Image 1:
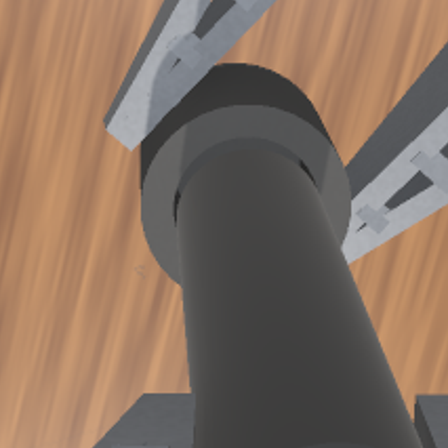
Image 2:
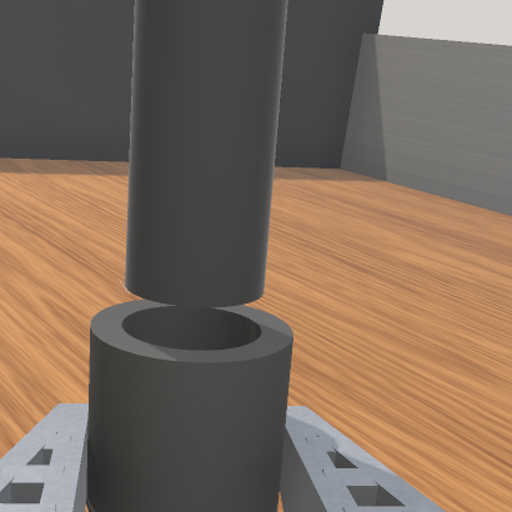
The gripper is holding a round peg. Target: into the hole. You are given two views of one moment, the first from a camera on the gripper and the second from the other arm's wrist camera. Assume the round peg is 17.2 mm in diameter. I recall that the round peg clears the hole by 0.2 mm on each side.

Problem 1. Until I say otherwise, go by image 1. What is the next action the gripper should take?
It's lined up and straight, so push it straight in.
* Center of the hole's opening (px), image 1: (246, 207)
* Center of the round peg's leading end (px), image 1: (250, 220)
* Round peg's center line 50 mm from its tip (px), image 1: (292, 397)
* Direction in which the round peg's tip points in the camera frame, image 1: [-0.11, -0.31, 0.95]
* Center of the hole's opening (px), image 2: (191, 326)
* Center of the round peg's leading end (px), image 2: (194, 286)
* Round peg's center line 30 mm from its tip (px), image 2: (209, 33)
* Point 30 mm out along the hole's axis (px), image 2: (205, 79)
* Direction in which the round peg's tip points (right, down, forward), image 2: [-0.05, 0.96, 0.28]
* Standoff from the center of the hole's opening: 5.2 mm
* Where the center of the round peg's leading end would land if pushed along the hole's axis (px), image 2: (192, 326)
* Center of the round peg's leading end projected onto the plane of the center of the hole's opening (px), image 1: (246, 207)

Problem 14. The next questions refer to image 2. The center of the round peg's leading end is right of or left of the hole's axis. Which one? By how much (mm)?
Right, 0.1 mm
